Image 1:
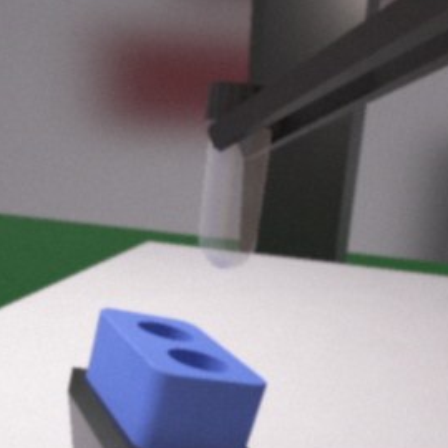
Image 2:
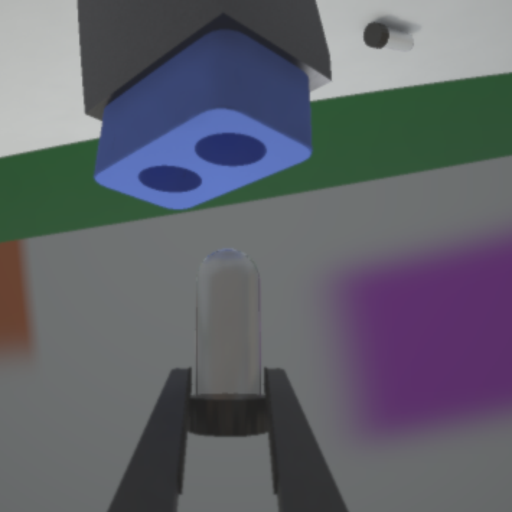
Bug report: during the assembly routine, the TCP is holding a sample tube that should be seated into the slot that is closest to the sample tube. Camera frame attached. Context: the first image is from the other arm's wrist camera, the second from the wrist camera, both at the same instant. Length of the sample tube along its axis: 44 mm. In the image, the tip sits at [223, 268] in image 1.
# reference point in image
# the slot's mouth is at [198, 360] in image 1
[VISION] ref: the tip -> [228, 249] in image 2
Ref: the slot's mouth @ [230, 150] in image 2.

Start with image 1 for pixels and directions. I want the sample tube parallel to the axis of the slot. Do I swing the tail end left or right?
right
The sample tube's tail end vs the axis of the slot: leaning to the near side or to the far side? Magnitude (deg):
1° to the far side
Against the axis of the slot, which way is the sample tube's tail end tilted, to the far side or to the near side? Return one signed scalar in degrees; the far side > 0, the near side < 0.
1
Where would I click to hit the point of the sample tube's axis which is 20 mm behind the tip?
[233, 191]
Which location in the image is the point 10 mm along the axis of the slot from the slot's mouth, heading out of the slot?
[207, 327]
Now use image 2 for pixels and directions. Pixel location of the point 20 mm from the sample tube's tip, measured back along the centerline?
[228, 331]
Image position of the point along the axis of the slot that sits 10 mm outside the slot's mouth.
[229, 185]
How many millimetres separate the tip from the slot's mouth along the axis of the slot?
27.3 mm
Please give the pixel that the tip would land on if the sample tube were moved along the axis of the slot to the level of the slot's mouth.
[231, 150]
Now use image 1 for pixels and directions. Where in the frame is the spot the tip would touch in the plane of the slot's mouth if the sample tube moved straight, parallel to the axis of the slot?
[197, 360]
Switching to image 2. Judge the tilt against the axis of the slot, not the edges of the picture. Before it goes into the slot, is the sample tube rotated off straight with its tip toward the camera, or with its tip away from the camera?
It's rotated with its tip toward the camera.
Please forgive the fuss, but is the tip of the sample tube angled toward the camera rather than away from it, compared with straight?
Yes
